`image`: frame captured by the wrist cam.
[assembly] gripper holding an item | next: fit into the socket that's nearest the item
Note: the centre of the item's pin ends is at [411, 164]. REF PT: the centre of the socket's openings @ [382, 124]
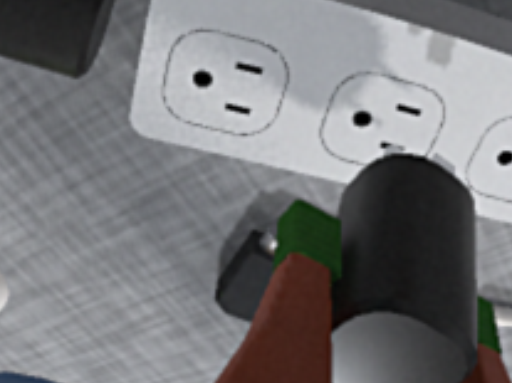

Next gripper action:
Tilt the item's back end 9.4° right and 3.2° farther from the camera, pivoting on its tip. Roll it 18.1° counterclockwise, as seen from its back end. Move the item 5.7 mm left and 2.2 mm closer to the camera. Then guide it straight in.
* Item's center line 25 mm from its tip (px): [405, 228]
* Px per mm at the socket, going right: 3.7
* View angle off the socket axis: 33.3°
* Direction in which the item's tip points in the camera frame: [0.12, -0.63, 0.77]
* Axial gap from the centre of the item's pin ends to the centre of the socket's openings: 17.2 mm
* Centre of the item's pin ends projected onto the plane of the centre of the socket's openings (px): [404, 127]
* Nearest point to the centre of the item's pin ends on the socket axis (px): [388, 161]
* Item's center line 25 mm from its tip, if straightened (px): [424, 230]
